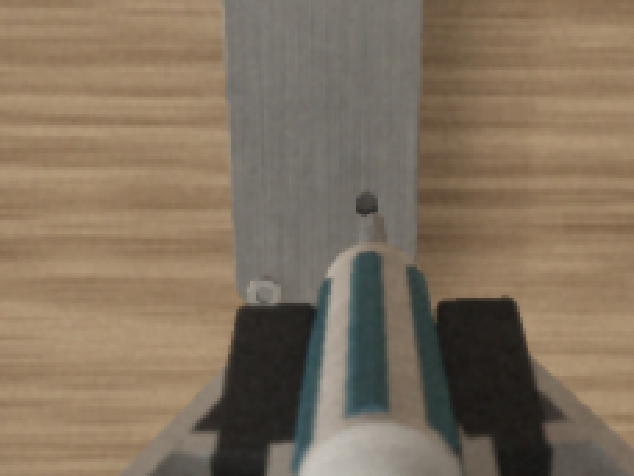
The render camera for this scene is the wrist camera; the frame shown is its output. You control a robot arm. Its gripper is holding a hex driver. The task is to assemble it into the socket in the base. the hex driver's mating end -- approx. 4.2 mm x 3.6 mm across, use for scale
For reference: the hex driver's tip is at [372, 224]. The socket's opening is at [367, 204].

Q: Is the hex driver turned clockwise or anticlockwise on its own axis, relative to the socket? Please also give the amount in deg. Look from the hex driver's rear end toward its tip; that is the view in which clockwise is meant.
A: Hard to tell from this view: somewhere between 15° clockwise and 14° anticlockwise. A closer look or another angle would help.

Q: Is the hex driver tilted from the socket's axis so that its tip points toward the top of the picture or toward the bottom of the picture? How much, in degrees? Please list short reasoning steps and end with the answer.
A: Tip at [372, 224]
50 mm back along its center line: [375, 321]
If it were straight, that would be at [399, 320]
The difference has a component of 0.2 px toward the bottom of the picture
At about 8.12 px/mm, that's 0.2 / 8.12 = 0.0 mm
Its rear end leans asin(0.0 / 50) = 0° that way
=> 0°

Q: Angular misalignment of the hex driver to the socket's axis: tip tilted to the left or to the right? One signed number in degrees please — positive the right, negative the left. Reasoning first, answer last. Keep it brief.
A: Tip at [372, 224]
50 mm back along its center line: [375, 321]
If it were straight, that would be at [399, 320]
The difference has a component of 24.2 px to the left
At about 8.51 px/mm, that's 24.2 / 8.51 = 2.8 mm
Its rear end leans asin(2.8 / 50) = 3° that way, so its tip points to the right
=> 3

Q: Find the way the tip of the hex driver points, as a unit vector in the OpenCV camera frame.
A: [0.00, -0.36, 0.93]

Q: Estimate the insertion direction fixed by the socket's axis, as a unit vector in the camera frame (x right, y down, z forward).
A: [-0.05, -0.36, 0.93]

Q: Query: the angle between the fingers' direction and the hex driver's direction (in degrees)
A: 14°

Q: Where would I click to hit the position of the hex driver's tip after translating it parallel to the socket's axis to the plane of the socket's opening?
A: [367, 204]
